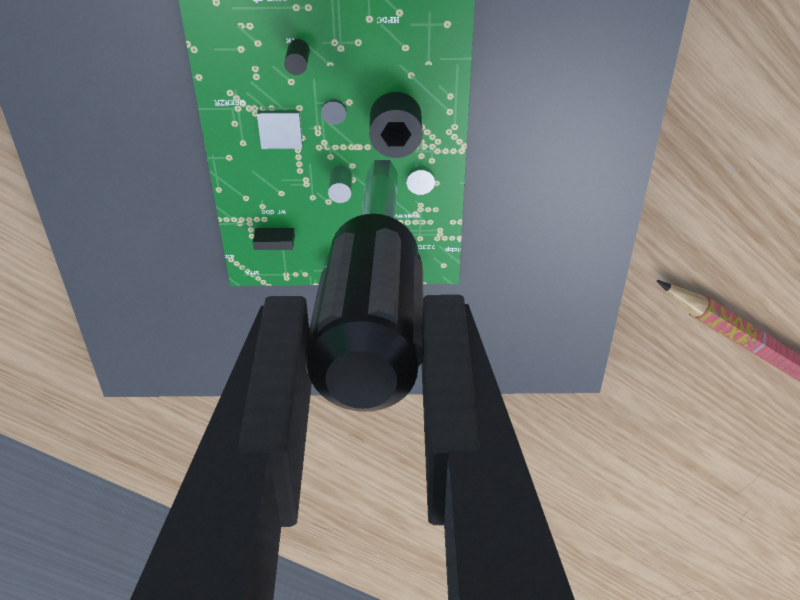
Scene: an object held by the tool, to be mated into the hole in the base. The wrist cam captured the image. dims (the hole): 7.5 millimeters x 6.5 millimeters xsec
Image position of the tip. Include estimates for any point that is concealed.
(382, 171)
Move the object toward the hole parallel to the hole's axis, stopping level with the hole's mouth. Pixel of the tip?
(383, 145)
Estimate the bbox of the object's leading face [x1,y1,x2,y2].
[370, 161, 395, 182]
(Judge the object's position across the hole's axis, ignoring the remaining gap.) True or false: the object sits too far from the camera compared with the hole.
True
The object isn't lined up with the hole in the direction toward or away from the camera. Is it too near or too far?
Too far
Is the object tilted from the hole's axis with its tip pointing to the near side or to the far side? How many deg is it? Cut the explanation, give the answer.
far side, 9°
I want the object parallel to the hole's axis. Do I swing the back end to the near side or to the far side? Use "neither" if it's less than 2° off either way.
far side
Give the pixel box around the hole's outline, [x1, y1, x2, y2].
[381, 122, 410, 146]
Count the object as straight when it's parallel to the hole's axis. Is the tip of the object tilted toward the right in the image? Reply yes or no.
yes
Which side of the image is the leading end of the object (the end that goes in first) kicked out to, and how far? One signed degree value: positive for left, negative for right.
-2°
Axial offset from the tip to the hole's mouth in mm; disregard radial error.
12.0 mm
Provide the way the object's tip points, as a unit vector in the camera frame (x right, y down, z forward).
[0.02, -0.52, 0.86]
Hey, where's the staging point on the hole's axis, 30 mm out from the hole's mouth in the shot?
(396, 205)
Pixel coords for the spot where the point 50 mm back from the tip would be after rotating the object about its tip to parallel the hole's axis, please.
(380, 318)
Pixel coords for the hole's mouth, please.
(395, 134)
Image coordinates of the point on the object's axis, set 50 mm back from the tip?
(371, 281)
